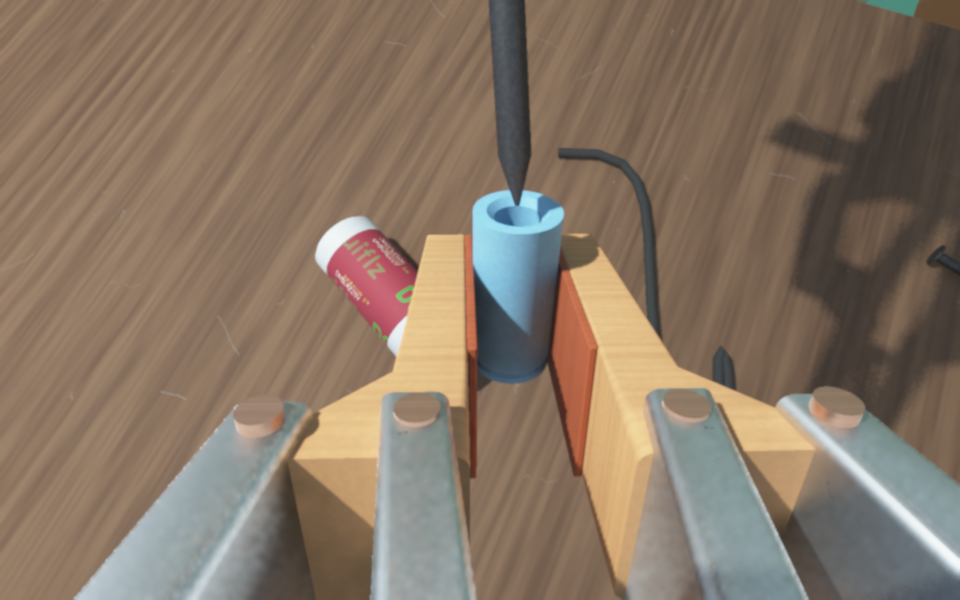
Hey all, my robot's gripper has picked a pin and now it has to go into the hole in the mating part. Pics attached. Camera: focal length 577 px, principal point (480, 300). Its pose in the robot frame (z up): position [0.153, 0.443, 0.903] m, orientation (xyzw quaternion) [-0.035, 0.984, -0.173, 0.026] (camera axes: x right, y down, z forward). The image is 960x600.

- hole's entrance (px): (518, 210)
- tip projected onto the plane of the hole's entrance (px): (516, 217)
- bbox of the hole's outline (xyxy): [493, 199, 542, 222]
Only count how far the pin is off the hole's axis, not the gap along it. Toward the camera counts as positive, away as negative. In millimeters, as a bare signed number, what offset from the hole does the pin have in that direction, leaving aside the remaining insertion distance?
2
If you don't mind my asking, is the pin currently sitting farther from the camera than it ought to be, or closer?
closer
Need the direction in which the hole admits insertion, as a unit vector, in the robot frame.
[0.00, 0.54, -0.84]
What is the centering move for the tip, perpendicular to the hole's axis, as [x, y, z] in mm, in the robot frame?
[-0.2, -1.8, -1.2]
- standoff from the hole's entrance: 2 mm
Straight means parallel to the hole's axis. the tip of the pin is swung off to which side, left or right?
right
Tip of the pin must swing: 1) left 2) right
1
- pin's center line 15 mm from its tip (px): (511, 97)
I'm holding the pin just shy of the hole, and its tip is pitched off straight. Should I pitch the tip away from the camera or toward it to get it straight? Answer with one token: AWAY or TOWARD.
AWAY
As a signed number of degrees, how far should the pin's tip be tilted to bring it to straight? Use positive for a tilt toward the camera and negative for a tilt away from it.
-18°
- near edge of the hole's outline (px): (517, 222)
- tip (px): (517, 205)
